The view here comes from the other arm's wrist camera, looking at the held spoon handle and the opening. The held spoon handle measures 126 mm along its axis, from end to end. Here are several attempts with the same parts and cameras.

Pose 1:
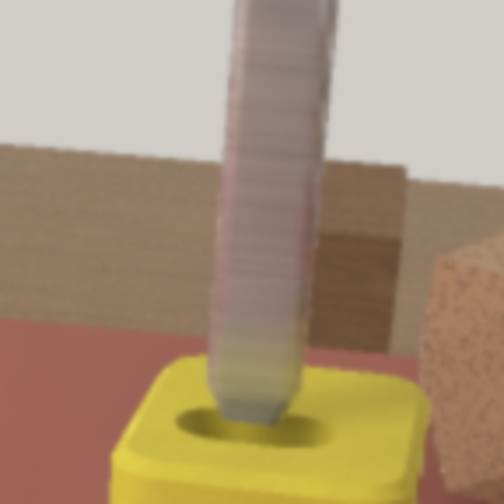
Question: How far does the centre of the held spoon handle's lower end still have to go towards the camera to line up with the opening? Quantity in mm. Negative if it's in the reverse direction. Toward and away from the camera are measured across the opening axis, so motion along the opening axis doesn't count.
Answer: 2

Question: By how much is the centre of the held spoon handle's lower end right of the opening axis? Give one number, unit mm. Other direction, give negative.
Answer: -1
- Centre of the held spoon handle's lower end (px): (250, 419)

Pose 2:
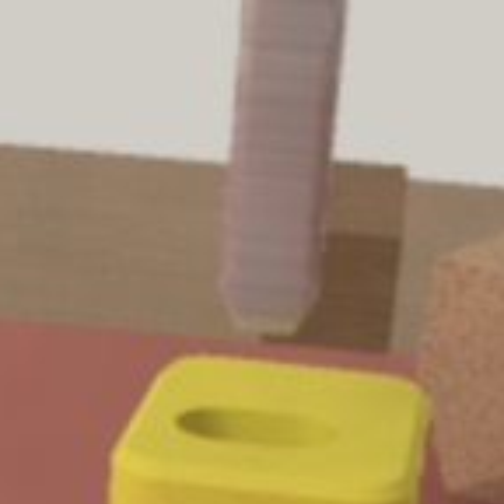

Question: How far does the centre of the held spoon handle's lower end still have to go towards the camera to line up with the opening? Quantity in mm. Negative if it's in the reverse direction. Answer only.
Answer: 0

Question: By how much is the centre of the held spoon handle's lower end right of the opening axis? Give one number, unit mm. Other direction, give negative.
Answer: 0
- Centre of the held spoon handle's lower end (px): (264, 329)

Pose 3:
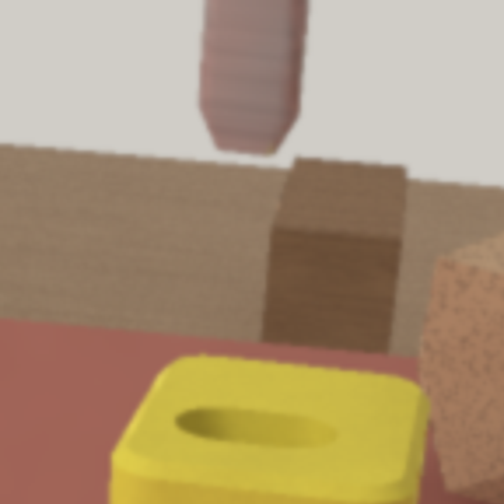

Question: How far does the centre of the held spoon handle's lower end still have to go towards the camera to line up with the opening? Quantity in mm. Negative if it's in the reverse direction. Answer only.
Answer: 1

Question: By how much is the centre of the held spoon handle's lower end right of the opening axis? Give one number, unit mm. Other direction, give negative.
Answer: -4
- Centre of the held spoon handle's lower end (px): (245, 150)

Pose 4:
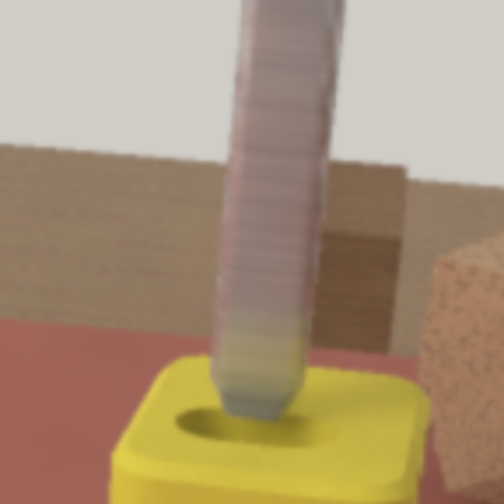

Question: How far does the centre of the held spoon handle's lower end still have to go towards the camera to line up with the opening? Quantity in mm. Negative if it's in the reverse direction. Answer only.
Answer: 4

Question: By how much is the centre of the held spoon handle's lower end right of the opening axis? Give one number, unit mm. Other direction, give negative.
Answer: 0
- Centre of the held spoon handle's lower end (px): (253, 415)

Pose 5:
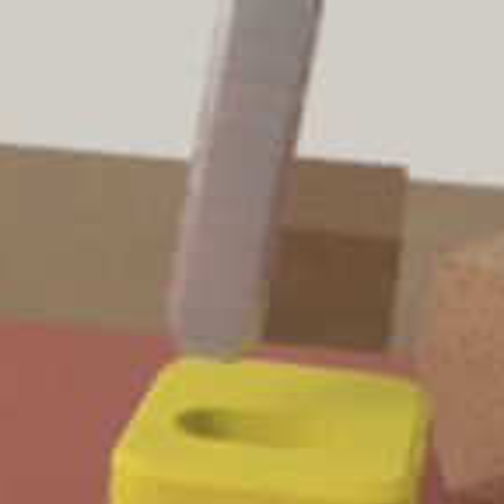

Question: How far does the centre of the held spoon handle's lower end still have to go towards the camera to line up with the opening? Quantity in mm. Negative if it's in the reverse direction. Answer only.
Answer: 1

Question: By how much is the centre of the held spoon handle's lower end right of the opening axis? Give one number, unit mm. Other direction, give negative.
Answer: -6
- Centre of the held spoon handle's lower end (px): (207, 357)

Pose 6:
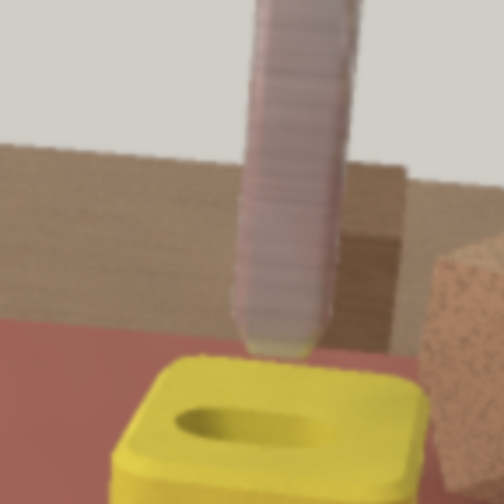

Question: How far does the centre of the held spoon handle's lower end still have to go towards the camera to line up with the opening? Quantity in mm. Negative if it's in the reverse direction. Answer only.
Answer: -1

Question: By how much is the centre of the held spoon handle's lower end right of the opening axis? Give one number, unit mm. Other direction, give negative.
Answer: 2
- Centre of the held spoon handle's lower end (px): (277, 354)
